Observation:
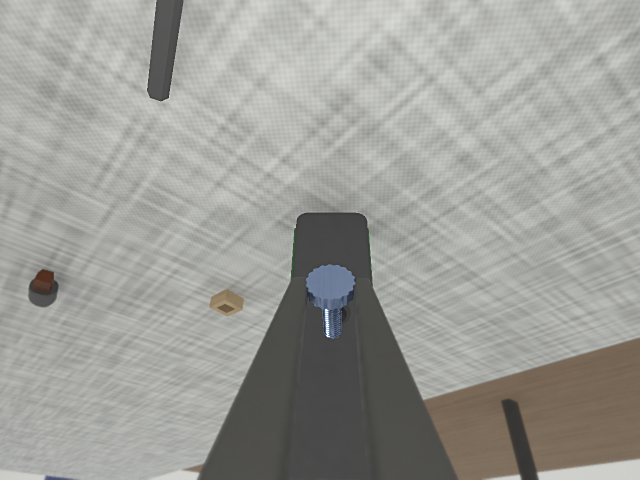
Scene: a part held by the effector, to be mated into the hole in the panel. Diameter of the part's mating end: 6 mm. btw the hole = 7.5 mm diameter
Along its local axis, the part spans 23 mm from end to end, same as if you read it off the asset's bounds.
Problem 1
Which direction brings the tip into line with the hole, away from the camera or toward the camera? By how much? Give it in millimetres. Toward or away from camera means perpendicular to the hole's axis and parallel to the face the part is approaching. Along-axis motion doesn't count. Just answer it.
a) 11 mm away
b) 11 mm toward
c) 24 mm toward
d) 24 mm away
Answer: a

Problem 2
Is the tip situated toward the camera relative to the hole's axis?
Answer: Yes
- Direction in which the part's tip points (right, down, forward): [0.05, 0.77, 0.63]
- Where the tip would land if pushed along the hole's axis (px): [332, 341]

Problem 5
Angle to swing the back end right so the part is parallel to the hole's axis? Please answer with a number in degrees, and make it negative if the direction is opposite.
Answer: 3

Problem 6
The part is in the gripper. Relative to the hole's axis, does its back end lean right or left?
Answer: Left

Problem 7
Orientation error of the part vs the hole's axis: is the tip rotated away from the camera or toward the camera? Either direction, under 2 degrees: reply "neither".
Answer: Toward
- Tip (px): [332, 331]
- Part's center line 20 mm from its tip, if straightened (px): [333, 300]
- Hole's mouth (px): [336, 312]
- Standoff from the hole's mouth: 7 mm
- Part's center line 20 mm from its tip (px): [330, 288]
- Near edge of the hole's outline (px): [336, 321]
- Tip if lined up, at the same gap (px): [336, 302]
